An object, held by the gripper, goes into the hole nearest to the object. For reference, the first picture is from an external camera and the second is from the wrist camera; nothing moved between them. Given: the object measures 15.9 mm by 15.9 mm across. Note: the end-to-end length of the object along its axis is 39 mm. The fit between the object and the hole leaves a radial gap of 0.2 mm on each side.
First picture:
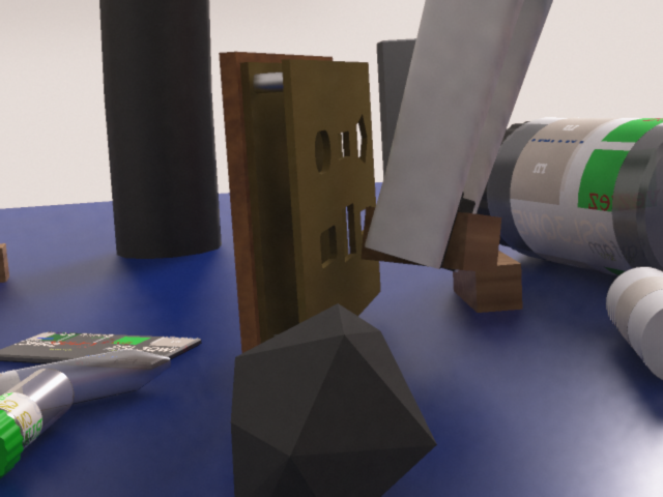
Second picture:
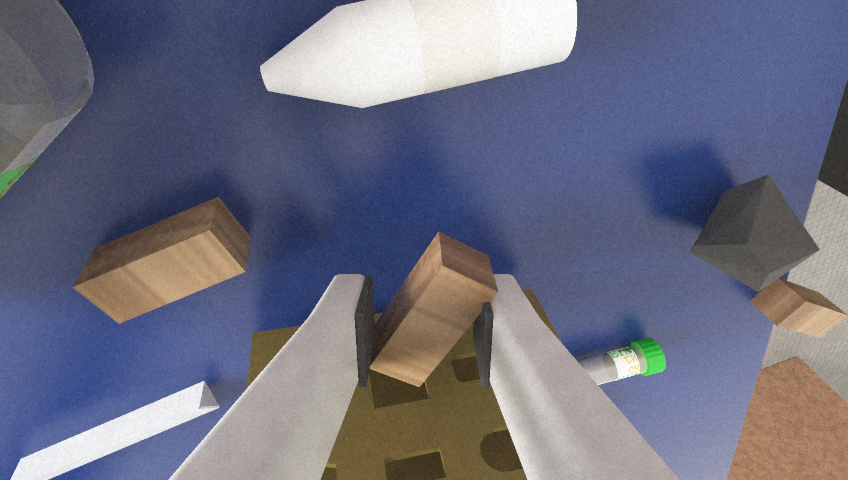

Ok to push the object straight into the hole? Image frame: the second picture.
No. Tilt the object's back end 30.7 degrees to the left and 4.3 degrees toward the viewer, pivoting on its leading end. Turn it 12.1 degrees anticlockwise, as seen from its back end. Shift the object 1.1 mm toward the viewer. Then push it straight in.
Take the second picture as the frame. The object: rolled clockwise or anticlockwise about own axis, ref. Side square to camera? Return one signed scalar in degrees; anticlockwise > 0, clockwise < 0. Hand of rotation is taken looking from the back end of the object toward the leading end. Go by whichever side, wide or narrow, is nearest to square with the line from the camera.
25.1
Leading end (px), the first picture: (380, 234)
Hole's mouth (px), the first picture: (349, 232)
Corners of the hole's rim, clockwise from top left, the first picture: (341, 209), (353, 202), (356, 253), (345, 262)
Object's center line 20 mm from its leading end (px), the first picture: (431, 239)
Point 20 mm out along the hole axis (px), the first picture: (413, 230)
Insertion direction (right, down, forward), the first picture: [-0.97, 0.02, 0.24]
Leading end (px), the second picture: (395, 356)
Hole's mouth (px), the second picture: (397, 379)
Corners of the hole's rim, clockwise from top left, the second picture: (367, 362), (418, 353), (429, 398), (374, 408)
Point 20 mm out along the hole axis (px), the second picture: (395, 336)
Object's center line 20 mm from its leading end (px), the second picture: (430, 309)
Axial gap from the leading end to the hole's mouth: 9.8 mm
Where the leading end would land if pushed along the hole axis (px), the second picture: (396, 376)
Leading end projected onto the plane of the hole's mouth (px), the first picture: (349, 235)
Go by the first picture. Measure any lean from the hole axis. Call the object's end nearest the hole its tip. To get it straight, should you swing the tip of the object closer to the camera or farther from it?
closer
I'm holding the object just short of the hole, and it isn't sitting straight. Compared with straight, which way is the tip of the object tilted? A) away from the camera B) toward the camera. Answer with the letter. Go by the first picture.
A
